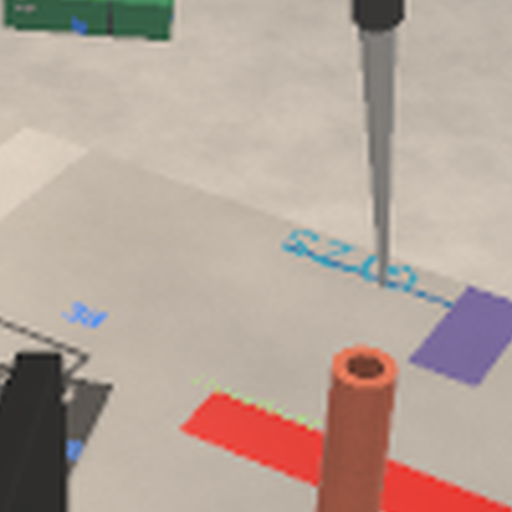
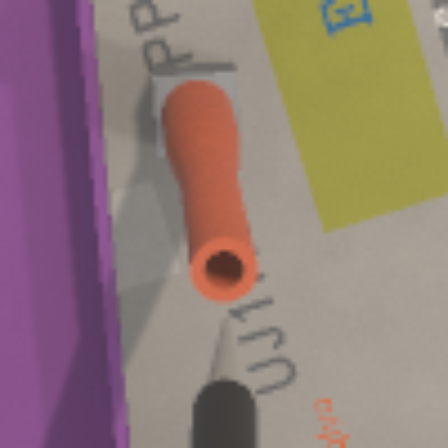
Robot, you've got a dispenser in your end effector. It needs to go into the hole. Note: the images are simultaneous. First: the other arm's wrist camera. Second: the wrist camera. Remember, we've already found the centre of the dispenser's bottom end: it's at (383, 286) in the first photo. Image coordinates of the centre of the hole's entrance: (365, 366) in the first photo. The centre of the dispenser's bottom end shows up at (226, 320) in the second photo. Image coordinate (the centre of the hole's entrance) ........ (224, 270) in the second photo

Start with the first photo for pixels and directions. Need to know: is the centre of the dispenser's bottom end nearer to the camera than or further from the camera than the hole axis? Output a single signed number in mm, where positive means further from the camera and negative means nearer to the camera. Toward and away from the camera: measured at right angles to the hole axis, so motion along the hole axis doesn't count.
-1.8
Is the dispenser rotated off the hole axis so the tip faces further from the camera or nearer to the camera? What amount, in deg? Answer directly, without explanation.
Nearer, 1.3 degrees
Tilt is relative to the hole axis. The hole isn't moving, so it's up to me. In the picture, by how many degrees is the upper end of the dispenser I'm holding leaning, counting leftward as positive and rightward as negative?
7.0°
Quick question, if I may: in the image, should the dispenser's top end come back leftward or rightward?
It should come back 7.0° rightward.
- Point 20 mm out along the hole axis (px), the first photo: (378, 257)
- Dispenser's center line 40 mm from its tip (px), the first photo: (378, 45)
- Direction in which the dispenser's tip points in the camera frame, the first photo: [0.02, 0.93, 0.38]
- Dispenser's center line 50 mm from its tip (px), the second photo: (224, 424)
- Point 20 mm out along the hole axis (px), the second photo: (232, 315)
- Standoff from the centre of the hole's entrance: 16.3 mm
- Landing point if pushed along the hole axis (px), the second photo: (220, 284)
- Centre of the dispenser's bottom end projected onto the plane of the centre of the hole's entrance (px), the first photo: (372, 375)
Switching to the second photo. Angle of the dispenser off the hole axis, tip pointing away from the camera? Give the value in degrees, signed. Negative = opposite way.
6.6
